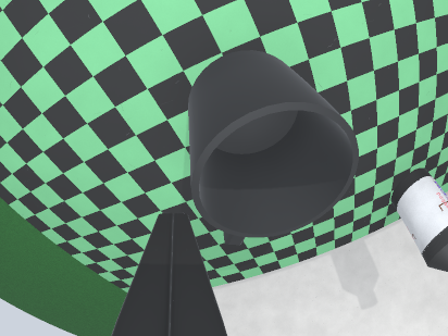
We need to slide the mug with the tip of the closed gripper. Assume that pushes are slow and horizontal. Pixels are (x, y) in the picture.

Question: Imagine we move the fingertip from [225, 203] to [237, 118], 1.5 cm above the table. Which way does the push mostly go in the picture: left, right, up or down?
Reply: up

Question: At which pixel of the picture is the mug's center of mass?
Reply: [255, 139]

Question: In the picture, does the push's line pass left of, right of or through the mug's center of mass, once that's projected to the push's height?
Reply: Left of it

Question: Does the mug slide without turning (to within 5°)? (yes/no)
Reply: no
